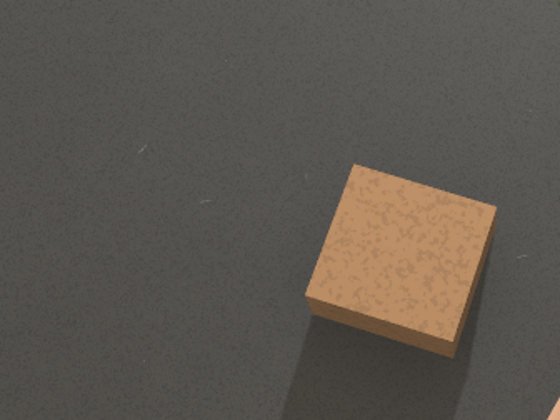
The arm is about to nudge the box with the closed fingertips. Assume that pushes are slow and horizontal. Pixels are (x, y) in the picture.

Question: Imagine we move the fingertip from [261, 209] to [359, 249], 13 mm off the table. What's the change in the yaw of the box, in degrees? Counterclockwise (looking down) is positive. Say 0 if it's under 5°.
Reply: 0
